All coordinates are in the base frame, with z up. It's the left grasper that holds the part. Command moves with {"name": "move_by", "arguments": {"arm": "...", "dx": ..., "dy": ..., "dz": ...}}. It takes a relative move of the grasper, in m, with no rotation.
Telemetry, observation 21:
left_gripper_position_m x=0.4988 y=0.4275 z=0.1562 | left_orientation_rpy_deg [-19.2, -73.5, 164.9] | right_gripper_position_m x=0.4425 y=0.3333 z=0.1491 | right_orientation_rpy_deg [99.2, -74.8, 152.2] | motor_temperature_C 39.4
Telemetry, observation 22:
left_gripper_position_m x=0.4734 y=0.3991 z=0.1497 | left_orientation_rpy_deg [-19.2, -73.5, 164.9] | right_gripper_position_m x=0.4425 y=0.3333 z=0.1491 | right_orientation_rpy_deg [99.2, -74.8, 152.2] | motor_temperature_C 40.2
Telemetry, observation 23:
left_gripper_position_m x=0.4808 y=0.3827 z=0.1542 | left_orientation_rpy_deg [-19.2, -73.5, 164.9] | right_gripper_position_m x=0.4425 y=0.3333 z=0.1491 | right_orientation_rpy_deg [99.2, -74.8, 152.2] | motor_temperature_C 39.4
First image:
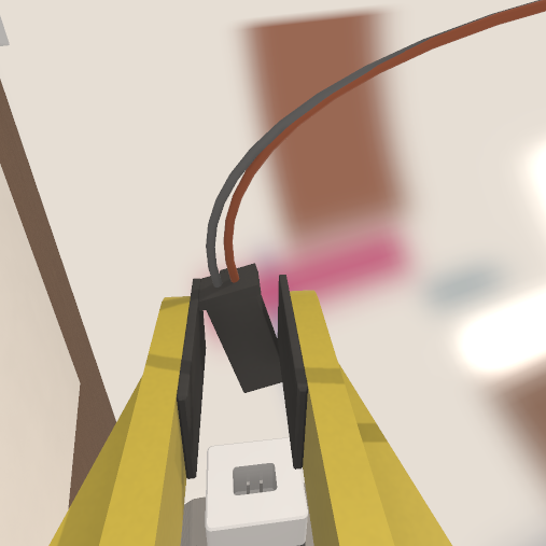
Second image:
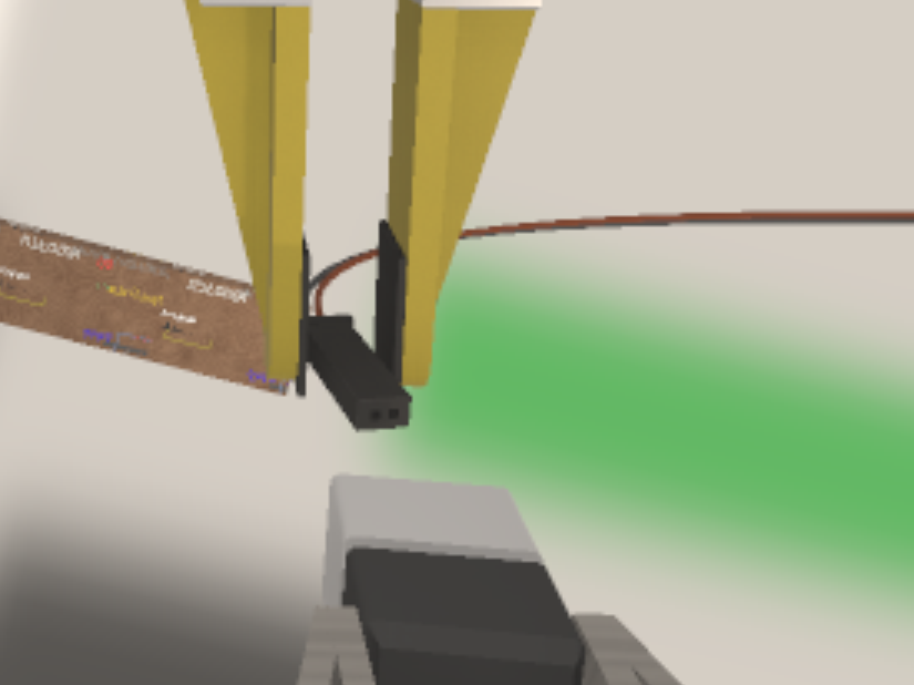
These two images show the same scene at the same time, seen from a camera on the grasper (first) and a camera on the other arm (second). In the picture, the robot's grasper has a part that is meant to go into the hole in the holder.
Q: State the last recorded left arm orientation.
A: [-19.2, -73.5, 164.9]
